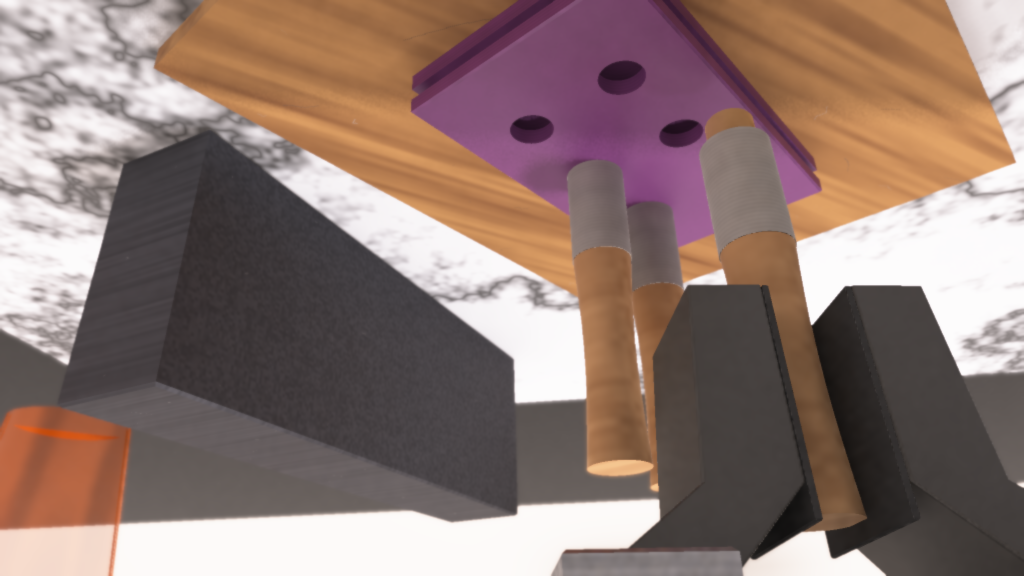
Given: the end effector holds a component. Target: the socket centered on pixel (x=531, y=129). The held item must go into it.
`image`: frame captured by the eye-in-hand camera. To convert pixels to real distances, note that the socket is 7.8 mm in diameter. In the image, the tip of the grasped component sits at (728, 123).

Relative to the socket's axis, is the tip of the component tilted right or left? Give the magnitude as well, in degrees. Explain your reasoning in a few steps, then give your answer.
Tip at (728, 123)
50 mm back along its center line: (796, 425)
If it were straight, that would be at (788, 430)
The difference has a component of 6.2 px right
At about 8.26 px/mm, that's 6.2 / 8.26 = 0.8 mm
Its back end leans asin(0.8 / 50) = 1° that way, so its tip points left
Answer: left, 1°
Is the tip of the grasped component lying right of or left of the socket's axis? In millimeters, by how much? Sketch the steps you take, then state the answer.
Tip at (728, 123), socket at (531, 129)
Gap along the axis ≈ 8.1 mm
Pushed straight in, it lands at (720, 84)
Its miss has a component of 192.6 px right
Scale that way ≈ 5.95 px/mm
Offset = 192.6 / 5.95 = 32.4 mm
Answer: right, 32.4 mm
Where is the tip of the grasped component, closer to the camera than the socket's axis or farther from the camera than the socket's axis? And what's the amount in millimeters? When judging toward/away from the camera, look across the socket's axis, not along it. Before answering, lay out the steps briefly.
Tip at (728, 123), socket at (531, 129)
Gap along the axis ≈ 8.1 mm
Pushed straight in, it lands at (720, 84)
Its miss has a component of 15.9 px closer to the camera
Scale that way ≈ 3.88 px/mm
Offset = 15.9 / 3.88 = 4.1 mm
Answer: closer, 4.1 mm
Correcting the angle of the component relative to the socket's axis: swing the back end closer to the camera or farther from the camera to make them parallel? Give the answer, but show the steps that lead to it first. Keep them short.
If it were straight, the component would be seen about 52° from end-on
It's seen about 50° from end-on
Its back end leans 52 - 50 = 2° closer to the camera, so its tip points farther from the camera
Answer: farther
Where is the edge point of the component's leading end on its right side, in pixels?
(752, 119)
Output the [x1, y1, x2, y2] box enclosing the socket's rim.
[510, 115, 553, 143]
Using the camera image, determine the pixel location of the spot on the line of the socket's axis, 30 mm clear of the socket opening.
(537, 279)
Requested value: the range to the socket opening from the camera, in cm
13.3 cm
